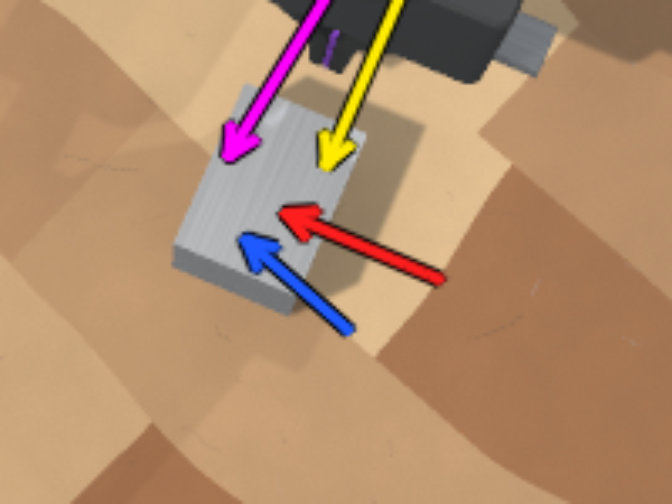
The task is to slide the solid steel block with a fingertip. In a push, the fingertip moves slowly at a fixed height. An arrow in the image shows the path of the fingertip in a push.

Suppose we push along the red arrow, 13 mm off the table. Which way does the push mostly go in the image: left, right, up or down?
left

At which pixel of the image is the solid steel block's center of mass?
(267, 202)

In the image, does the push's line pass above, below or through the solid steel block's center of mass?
Through it

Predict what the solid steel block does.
It slides along with almost no turn.
